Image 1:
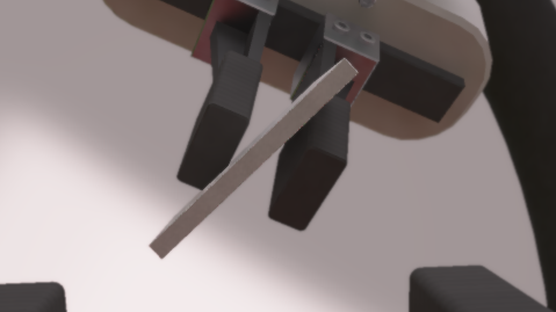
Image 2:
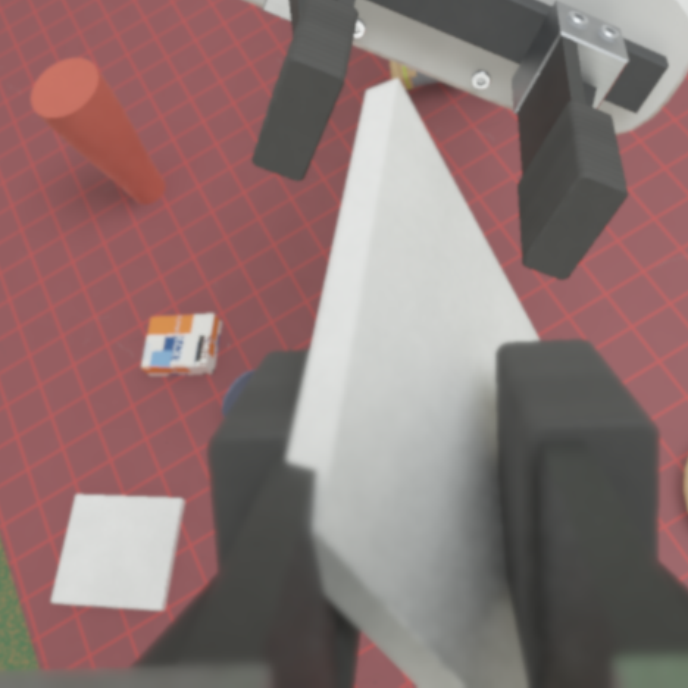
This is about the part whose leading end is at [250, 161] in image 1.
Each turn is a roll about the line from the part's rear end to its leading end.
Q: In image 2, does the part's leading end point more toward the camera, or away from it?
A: Away

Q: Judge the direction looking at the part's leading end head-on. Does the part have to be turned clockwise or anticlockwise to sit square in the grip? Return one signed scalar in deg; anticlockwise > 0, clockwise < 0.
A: 23.4
